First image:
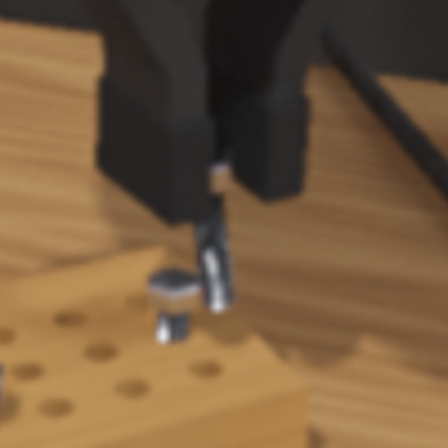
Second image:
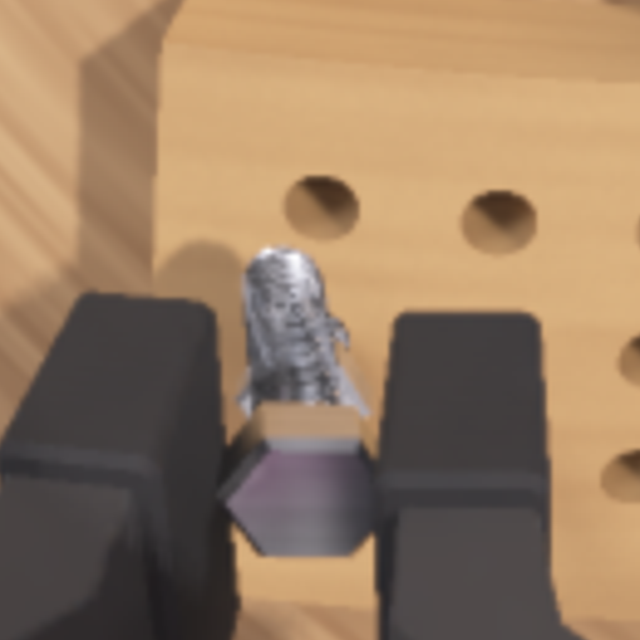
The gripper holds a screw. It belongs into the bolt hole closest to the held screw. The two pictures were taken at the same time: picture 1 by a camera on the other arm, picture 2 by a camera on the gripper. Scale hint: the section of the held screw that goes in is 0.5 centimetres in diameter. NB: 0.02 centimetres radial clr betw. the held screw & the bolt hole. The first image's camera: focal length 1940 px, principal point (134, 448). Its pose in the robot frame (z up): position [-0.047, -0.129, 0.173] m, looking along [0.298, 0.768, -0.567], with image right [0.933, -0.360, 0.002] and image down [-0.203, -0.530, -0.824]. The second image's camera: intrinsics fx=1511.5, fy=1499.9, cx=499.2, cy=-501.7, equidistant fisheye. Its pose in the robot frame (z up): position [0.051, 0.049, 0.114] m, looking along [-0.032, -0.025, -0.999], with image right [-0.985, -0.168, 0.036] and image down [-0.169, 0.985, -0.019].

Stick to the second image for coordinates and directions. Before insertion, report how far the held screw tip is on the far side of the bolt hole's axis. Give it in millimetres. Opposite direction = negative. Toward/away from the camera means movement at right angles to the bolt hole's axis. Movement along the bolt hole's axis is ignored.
-0.3
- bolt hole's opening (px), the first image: (205, 369)
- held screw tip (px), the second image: (282, 279)
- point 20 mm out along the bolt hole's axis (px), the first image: (209, 251)
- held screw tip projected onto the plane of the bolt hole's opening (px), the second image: (299, 200)
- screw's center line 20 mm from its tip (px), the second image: (303, 459)
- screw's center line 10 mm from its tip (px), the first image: (211, 243)
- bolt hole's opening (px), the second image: (321, 208)
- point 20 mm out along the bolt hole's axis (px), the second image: (295, 354)
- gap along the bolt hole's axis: 11.7 mm

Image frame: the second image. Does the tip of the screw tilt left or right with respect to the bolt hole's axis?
left

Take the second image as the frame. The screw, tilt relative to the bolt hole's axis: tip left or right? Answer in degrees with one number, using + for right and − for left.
-8
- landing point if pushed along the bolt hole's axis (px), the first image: (216, 368)
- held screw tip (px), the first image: (218, 300)

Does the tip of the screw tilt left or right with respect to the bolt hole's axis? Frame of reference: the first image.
right

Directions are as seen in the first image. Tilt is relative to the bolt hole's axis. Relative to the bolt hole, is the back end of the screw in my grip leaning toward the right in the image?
No
